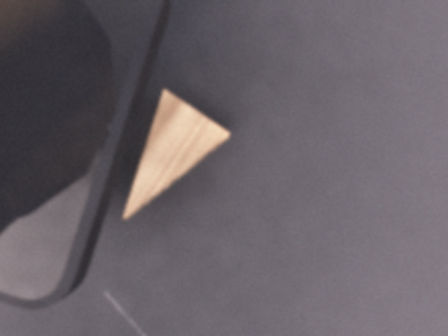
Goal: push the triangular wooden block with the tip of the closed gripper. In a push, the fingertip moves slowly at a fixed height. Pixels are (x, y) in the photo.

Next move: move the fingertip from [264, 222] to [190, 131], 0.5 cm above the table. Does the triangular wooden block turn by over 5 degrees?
Yes
